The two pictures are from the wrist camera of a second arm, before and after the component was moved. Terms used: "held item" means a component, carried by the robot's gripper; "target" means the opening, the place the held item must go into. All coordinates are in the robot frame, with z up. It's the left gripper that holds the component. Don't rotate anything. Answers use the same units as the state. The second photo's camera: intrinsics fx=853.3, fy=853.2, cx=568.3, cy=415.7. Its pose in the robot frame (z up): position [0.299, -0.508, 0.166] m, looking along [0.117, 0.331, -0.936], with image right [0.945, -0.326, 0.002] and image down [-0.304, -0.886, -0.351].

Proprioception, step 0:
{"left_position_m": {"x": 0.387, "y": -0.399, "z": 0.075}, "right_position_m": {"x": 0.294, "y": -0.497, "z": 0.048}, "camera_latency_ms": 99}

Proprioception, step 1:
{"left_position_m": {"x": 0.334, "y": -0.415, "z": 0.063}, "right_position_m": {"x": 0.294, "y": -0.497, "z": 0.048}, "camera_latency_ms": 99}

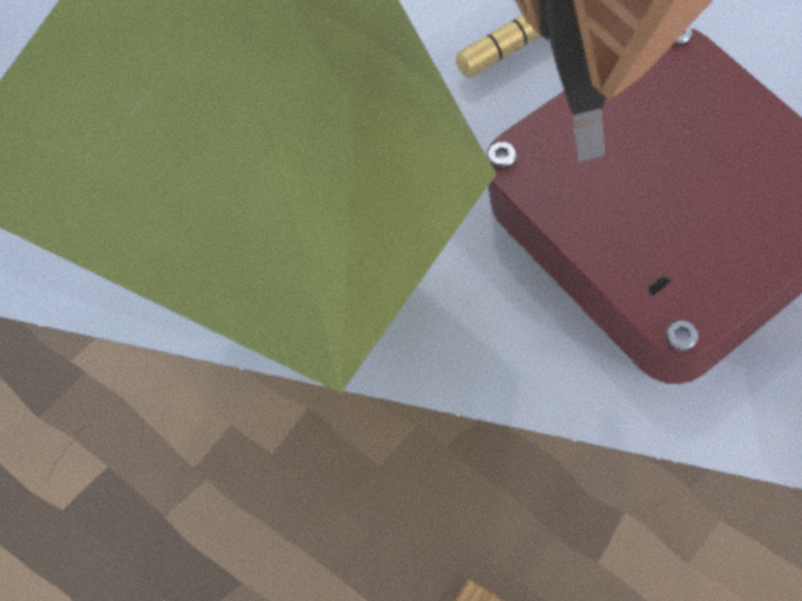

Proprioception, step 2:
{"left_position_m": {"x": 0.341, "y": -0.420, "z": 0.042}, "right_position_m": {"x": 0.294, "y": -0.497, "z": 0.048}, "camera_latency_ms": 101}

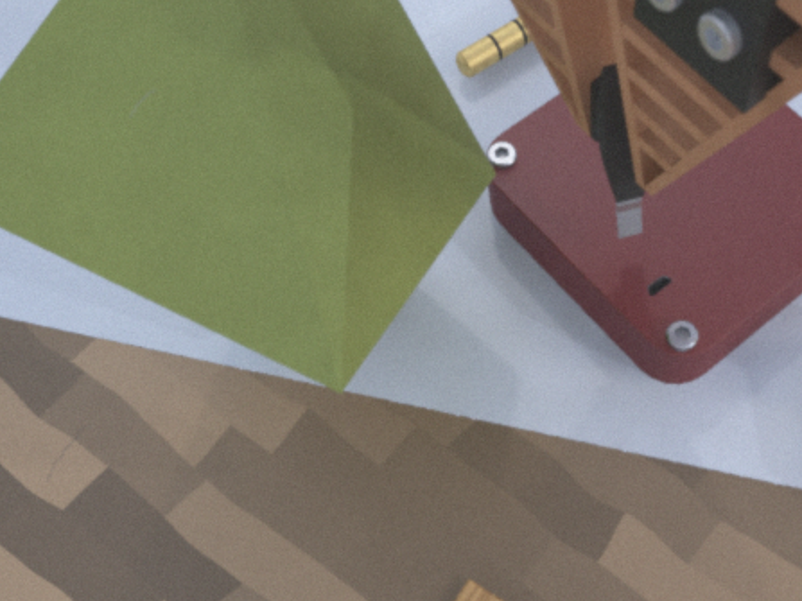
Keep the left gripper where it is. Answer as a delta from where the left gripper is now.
{"x": 0.000, "y": 0.000, "z": 0.000}
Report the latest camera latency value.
101 ms
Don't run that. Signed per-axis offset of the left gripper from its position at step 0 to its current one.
{"x": -0.046, "y": -0.021, "z": -0.033}
